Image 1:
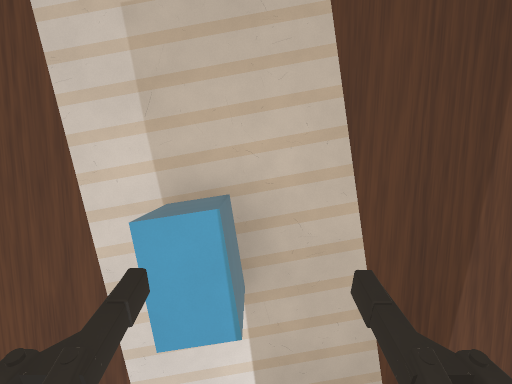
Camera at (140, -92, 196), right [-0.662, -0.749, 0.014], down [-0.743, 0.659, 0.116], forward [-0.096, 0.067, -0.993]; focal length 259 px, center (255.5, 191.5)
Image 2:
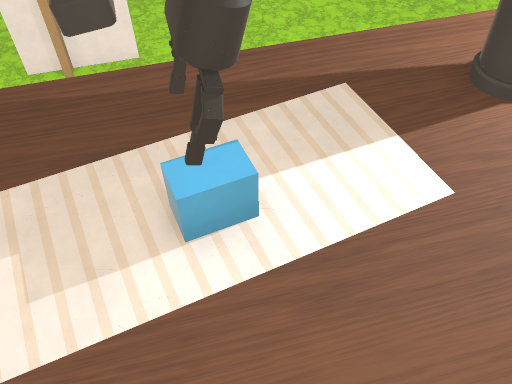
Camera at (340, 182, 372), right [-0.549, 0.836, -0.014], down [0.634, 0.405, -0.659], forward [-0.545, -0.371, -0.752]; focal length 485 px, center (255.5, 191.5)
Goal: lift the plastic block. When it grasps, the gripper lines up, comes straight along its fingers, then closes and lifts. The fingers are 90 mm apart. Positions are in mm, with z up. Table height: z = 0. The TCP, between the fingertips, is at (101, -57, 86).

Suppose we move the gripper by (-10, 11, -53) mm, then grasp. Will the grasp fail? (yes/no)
yes

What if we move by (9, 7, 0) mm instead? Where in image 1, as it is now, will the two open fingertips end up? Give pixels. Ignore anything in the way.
(122, 276) and (327, 277)

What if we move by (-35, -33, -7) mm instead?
(256, 281) and (446, 282)

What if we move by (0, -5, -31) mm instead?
(177, 249) and (337, 250)

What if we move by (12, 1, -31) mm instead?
(154, 240) and (315, 242)

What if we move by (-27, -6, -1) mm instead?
(200, 313) and (397, 313)

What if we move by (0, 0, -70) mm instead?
(187, 235) and (314, 236)

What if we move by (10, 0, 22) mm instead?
(103, 289) and (358, 290)

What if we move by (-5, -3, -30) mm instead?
(180, 258) and (341, 259)
